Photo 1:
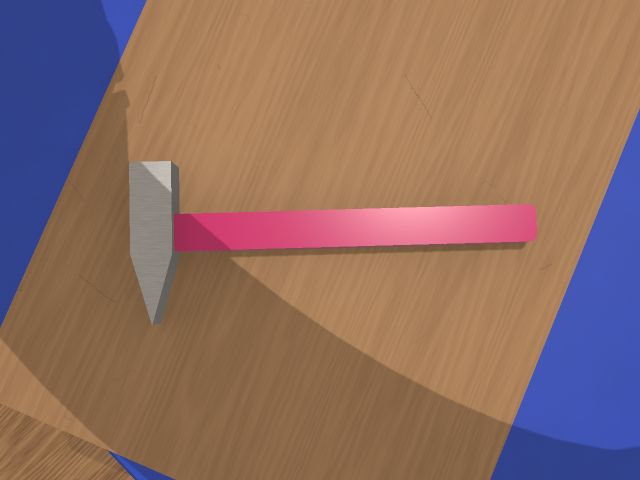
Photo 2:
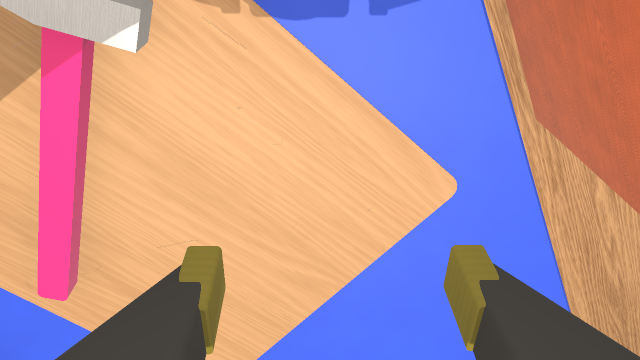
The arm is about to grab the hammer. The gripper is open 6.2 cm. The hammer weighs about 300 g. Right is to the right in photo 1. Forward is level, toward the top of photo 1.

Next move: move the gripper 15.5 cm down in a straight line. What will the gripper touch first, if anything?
Nothing
